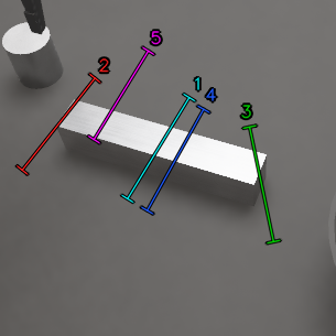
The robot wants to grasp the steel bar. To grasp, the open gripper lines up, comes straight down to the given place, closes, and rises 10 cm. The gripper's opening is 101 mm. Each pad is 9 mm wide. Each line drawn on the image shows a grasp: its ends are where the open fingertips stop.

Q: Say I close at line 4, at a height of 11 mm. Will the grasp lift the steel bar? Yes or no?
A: Yes
